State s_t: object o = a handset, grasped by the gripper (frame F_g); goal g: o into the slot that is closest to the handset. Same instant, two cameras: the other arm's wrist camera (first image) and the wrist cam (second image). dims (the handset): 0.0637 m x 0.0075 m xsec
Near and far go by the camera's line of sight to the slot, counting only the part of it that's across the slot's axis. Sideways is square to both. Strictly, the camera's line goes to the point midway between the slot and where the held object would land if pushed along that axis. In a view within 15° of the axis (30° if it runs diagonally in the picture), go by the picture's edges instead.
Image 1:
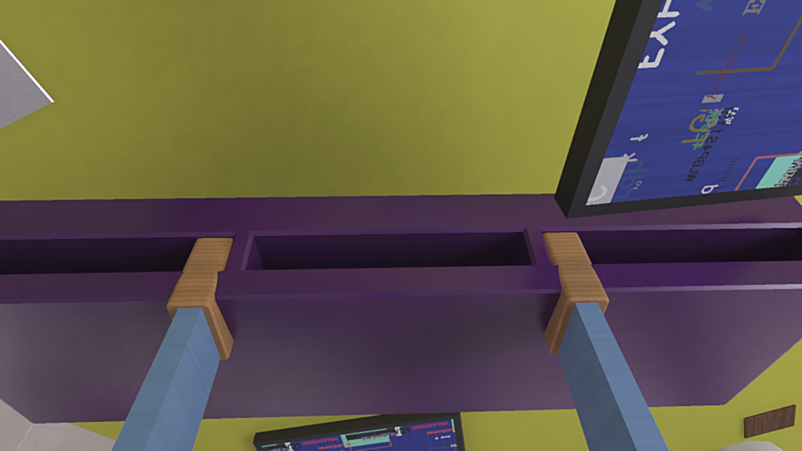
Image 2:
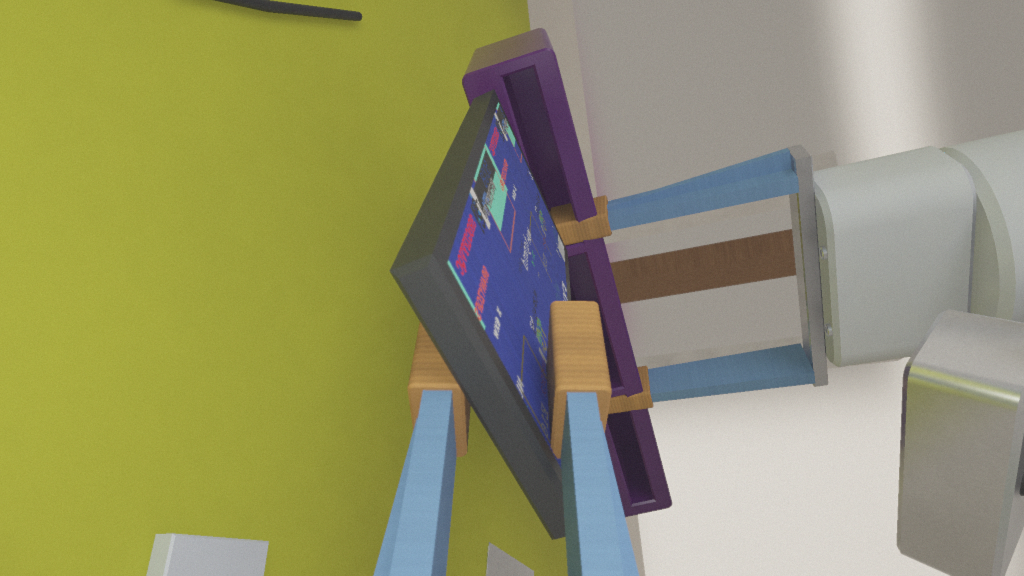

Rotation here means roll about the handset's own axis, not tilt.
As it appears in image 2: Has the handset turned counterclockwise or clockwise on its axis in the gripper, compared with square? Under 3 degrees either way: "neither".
Counterclockwise
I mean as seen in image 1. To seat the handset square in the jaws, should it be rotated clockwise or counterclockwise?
Clockwise
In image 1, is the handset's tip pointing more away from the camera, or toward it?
Away
